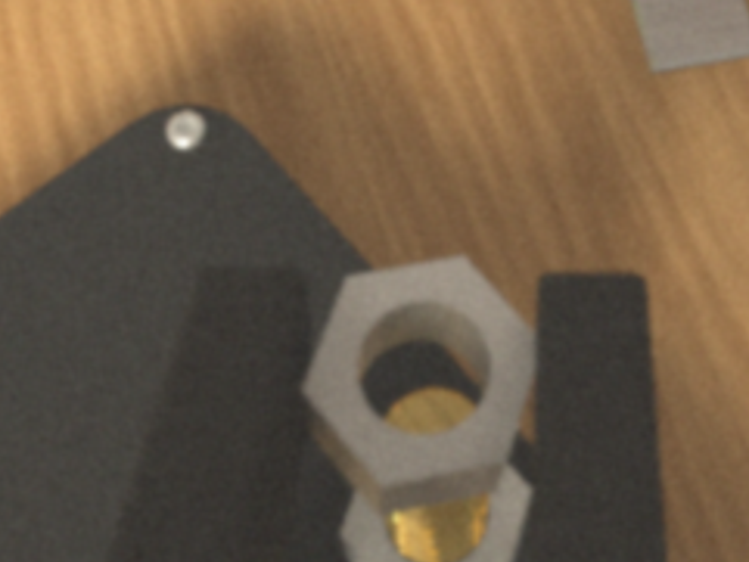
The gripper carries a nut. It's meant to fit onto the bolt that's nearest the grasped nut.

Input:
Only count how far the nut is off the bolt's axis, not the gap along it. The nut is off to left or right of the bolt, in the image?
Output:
Left
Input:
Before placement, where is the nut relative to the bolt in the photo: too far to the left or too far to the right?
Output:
It's too far to the left.
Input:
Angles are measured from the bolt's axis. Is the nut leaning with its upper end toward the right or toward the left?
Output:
Its upper end is leaning toward the right.
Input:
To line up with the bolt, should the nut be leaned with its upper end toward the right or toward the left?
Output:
Its upper end should be leaned toward the left.
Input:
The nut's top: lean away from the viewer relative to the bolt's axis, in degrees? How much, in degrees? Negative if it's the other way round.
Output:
-1
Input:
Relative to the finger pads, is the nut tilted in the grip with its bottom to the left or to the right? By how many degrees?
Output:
6 deg left
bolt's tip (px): (433, 444)
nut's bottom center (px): (419, 402)
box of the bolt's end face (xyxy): [377, 388, 488, 502]
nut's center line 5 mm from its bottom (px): (422, 381)
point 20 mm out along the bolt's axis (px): (429, 363)
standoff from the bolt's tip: 12.3 mm
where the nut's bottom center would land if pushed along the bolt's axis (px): (422, 449)
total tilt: 4 deg
